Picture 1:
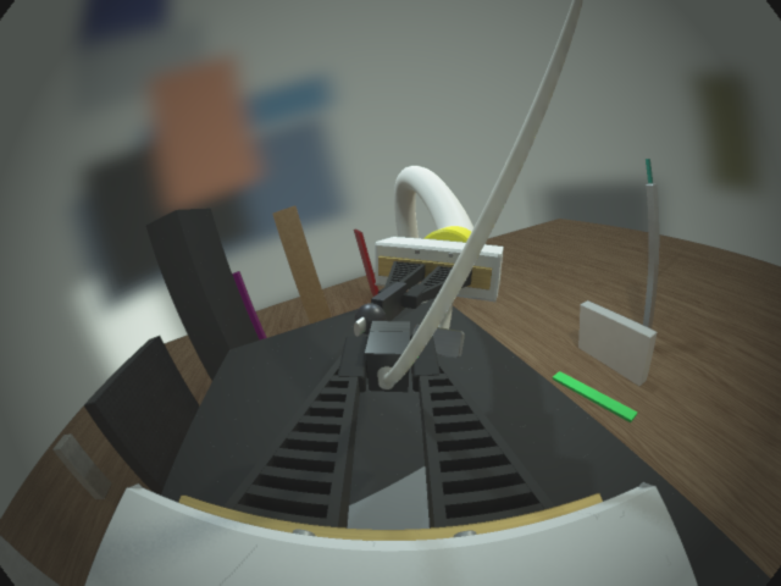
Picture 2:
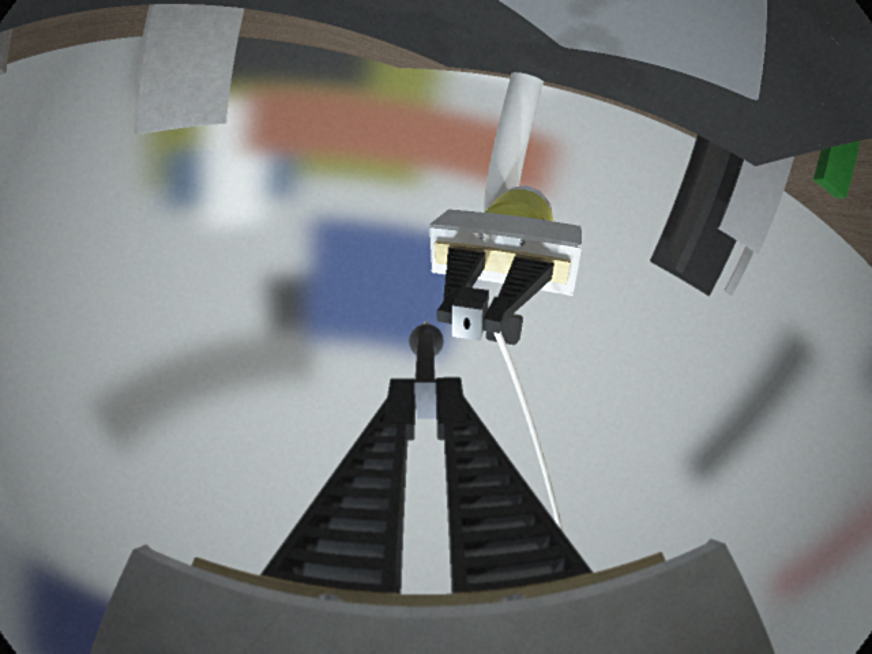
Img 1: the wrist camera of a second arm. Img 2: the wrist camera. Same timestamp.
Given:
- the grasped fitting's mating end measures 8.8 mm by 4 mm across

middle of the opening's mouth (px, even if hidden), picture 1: (391, 340)
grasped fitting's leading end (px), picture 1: (356, 329)
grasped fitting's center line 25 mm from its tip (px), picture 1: (377, 313)
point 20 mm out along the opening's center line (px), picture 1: (394, 318)
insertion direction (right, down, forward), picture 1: [-0.08, 0.46, -0.88]
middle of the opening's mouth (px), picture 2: (466, 323)
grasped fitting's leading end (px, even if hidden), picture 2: (426, 327)
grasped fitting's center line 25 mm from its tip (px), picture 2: (426, 350)
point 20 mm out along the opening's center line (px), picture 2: (458, 344)
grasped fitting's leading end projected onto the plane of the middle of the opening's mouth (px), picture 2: (434, 313)
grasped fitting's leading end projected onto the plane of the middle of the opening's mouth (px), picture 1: (352, 345)

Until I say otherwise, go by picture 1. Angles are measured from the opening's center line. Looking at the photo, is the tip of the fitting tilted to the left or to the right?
To the left.

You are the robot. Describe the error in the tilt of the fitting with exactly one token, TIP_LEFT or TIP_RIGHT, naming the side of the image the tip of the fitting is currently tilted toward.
TIP_LEFT

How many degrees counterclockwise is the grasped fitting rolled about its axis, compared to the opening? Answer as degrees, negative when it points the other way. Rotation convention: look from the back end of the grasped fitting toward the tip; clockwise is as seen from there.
0

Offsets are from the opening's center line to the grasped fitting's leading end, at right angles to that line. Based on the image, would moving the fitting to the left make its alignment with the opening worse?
Yes

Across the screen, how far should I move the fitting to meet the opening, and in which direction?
18.7 mm to the right

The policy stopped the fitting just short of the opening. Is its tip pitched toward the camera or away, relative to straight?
Its tip is pitched toward the camera.

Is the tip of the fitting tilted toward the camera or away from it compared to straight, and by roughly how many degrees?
Toward the camera, 5°

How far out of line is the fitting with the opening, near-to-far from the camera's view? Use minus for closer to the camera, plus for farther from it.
+8.3 mm

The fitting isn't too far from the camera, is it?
Yes, it is.
